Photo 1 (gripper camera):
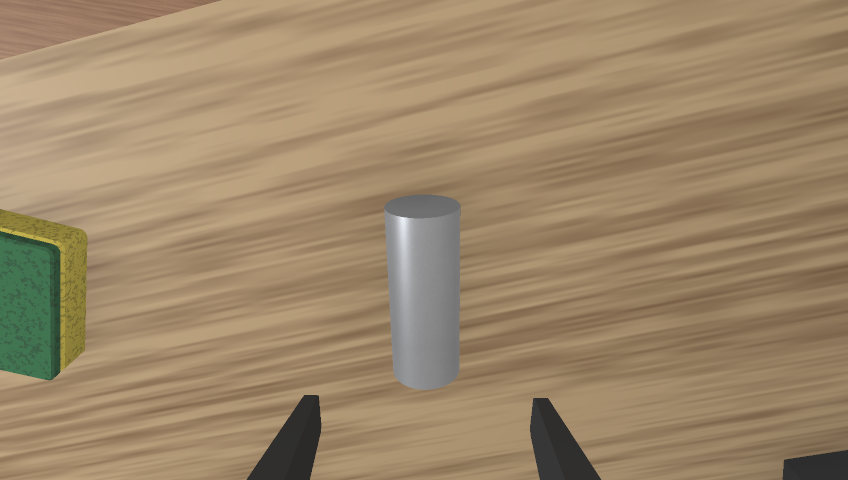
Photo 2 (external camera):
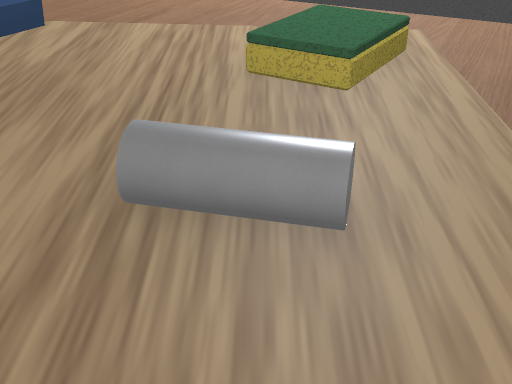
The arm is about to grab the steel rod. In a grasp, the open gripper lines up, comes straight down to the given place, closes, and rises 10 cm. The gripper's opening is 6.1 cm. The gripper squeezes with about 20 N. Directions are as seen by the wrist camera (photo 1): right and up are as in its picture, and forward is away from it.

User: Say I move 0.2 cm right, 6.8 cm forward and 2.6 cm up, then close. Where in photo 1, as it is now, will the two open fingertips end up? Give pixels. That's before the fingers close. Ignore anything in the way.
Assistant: [357, 294] and [500, 296]

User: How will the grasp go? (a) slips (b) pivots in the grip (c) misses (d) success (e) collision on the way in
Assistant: a

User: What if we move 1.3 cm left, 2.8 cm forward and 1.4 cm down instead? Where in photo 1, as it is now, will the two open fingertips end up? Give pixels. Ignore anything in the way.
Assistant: [298, 421] and [475, 424]

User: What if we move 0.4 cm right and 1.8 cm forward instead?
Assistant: [343, 391] and [531, 393]

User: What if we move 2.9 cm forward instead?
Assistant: [337, 381] and [513, 383]

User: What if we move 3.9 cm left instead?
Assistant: [184, 410] and [395, 413]
